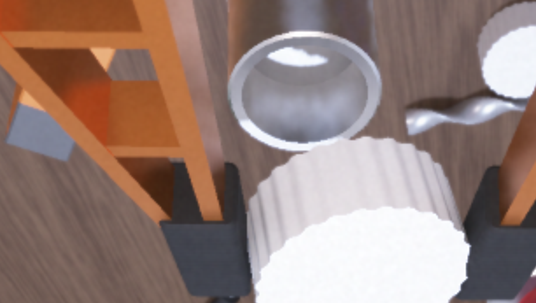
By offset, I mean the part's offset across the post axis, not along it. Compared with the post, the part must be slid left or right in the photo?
Left

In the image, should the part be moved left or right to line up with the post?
Left

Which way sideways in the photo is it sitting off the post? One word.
right

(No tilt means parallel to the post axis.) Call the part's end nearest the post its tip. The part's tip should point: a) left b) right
b

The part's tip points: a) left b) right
a

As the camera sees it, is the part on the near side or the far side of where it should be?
the far side

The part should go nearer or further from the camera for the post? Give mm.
Nearer, 1.8 mm.
